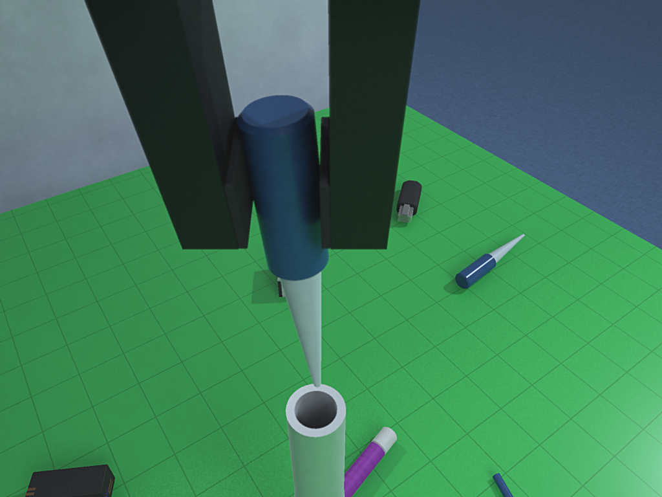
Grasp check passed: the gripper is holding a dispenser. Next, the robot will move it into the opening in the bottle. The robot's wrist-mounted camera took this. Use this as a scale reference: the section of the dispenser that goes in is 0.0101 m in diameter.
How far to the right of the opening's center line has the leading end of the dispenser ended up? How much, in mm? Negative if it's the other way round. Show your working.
Leading end at [317, 384], opening at [315, 409]
Gap along the axis ≈ 11.5 mm
Pushed straight in, it lands at [318, 407]
Its miss has a component of 2.5 px right
Scale that way ≈ 3.44 px/mm
Offset = 2.5 / 3.44 = 0.7 mm
Final answer: 0.7
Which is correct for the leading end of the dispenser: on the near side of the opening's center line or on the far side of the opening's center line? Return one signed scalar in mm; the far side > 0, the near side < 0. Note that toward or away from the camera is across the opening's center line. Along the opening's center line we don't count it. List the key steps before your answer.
Leading end at [317, 384], opening at [315, 409]
Gap along the axis ≈ 11.5 mm
Pushed straight in, it lands at [318, 407]
Its miss has a component of 1.8 px to the far side
Scale that way ≈ 3.04 px/mm
Offset = 1.8 / 3.04 = 0.6 mm
Final answer: 0.6
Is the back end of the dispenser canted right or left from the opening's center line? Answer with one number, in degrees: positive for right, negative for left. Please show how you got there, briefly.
Leading end at [317, 384]
50 mm back along its center line: [297, 252]
If it were straight, that would be at [312, 248]
The difference has a component of 15.5 px left
At about 4.66 px/mm, that's 15.5 / 4.66 = 3.3 mm
Its back end leans asin(3.3 / 50) = 4° that way, so its leading end points right
Final answer: -4
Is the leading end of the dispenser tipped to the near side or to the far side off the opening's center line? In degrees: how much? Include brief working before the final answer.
Leading end at [317, 384]
50 mm back along its center line: [297, 252]
If it were straight, that would be at [312, 248]
The difference has a component of 3.4 px to the near side
At about 3.08 px/mm, that's 3.4 / 3.08 = 1.1 mm
Its back end leans asin(1.1 / 50) = 1° that way, so its leading end points to the far side
Final answer: far side, 1°
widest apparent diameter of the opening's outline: 43 px
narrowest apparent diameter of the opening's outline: 38 px
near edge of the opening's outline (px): [316, 428]
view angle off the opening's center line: 32°
